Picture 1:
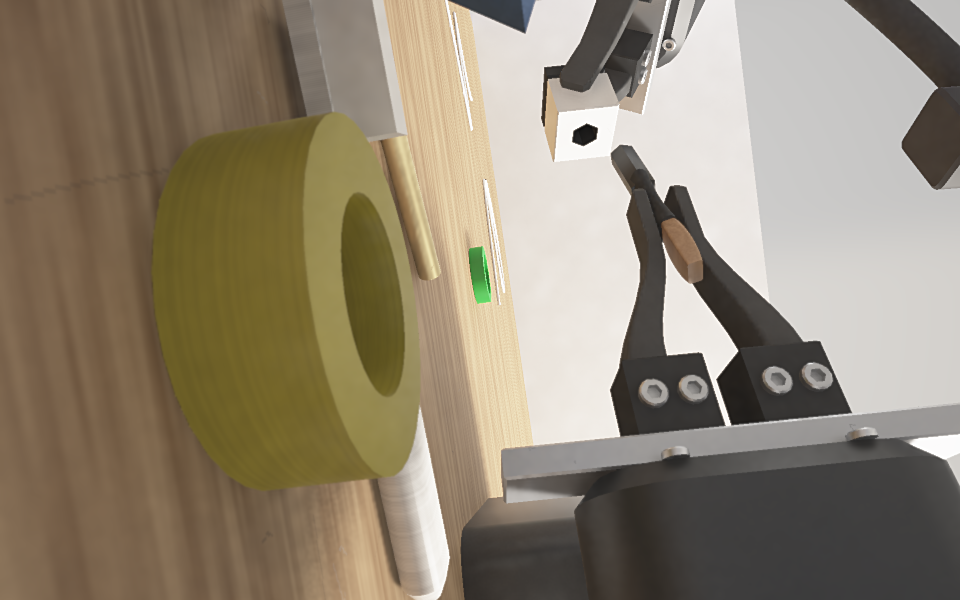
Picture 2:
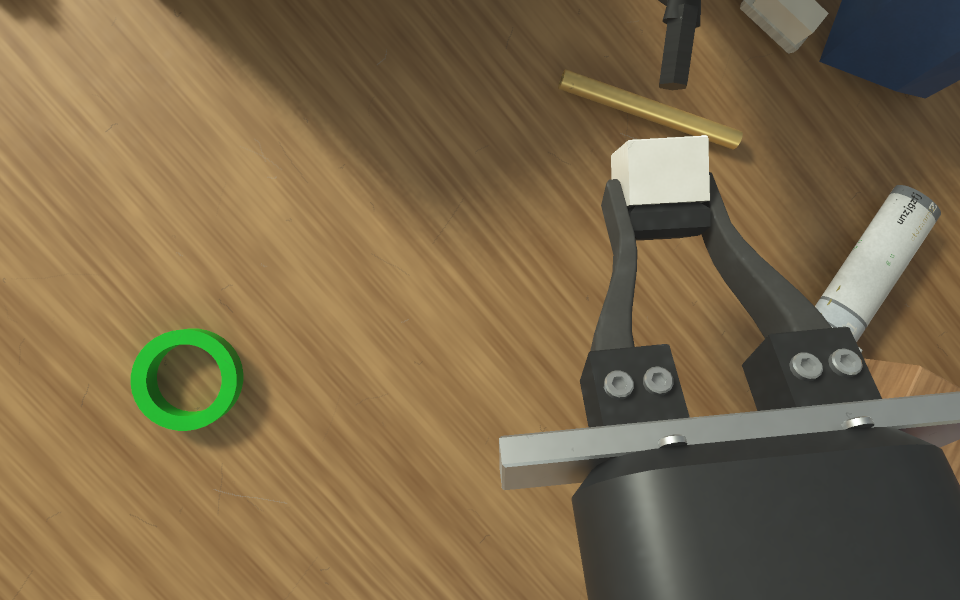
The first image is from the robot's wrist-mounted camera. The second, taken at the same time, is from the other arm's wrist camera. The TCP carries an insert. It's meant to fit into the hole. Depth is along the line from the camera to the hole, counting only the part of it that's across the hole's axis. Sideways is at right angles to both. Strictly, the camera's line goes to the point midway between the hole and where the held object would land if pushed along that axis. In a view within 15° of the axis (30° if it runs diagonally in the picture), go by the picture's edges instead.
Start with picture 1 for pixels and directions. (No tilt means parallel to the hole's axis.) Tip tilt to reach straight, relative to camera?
7° toward the camera.
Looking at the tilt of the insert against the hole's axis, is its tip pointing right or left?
Left
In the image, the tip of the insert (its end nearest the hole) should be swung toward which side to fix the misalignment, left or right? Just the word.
right
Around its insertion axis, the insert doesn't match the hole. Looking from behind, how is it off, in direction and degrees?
Counter-clockwise by 14°
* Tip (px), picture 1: x=621, y=154
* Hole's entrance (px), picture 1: x=584, y=135
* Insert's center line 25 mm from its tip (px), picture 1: x=653, y=205
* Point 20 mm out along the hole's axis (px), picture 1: x=600, y=181
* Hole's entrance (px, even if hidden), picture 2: x=656, y=145
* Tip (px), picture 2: x=672, y=86
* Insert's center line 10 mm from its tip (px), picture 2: x=678, y=43
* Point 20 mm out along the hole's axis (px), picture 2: x=653, y=65
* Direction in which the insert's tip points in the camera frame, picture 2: [-0.10, 0.99, 0.13]
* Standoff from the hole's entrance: 12 mm
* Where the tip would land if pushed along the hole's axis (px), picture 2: x=674, y=138
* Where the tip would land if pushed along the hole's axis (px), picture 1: x=611, y=126
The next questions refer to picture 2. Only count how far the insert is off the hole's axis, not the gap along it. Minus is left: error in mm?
4 mm
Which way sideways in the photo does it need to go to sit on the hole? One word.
left
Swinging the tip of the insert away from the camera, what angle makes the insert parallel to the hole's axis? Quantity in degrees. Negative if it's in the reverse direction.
-1
